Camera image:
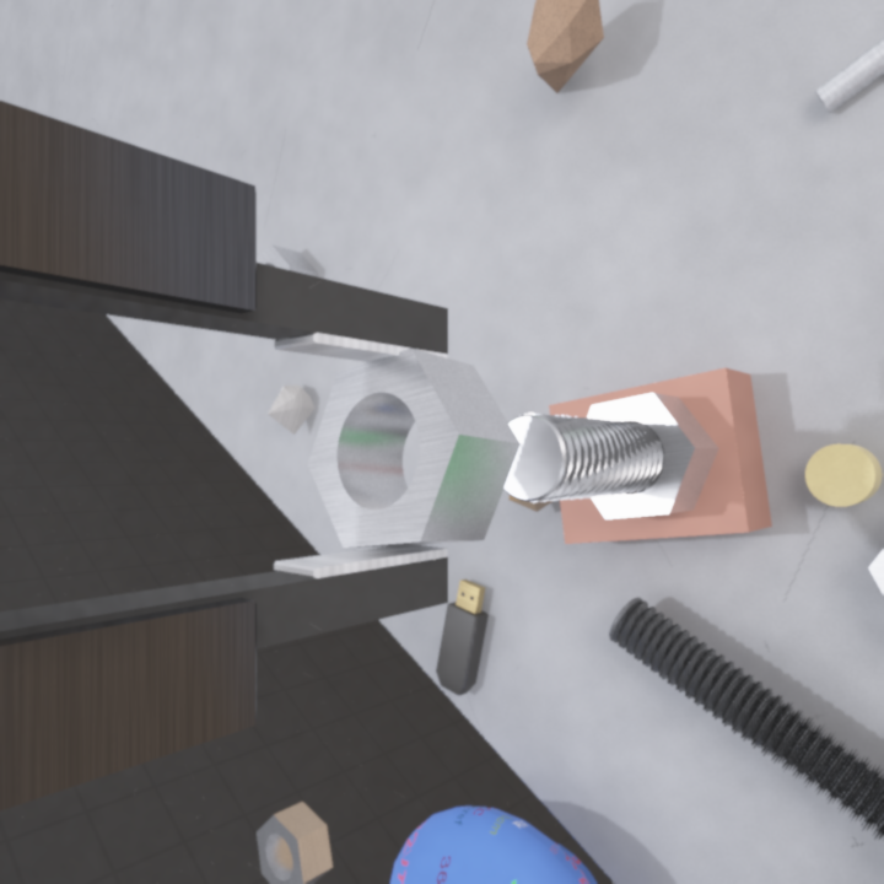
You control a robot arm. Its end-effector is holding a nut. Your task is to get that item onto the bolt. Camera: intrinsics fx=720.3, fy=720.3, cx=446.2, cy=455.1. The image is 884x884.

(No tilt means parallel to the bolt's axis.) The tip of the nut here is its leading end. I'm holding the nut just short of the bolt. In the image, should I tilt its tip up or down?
Up
